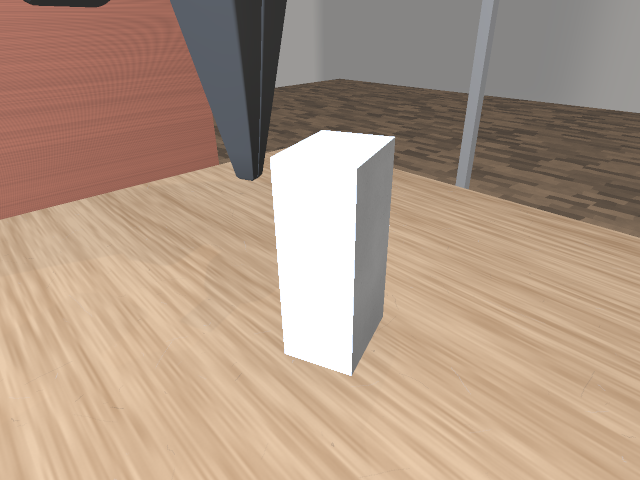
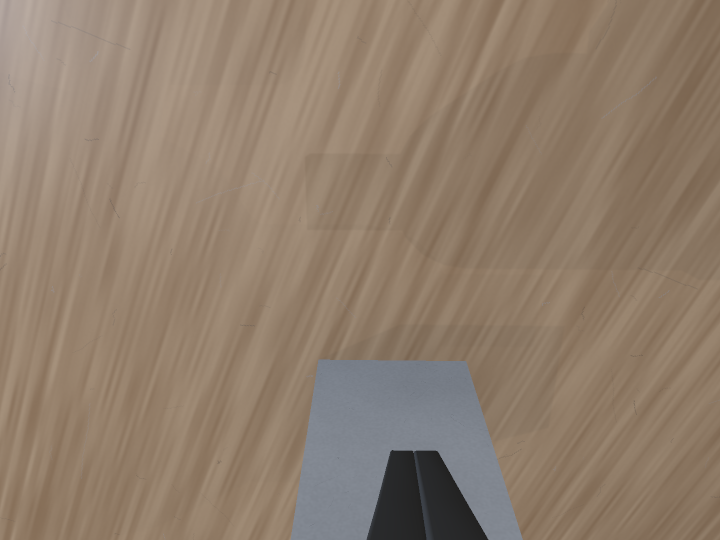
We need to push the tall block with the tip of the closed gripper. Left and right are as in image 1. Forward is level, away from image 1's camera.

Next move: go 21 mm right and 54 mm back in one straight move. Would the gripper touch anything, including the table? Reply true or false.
true
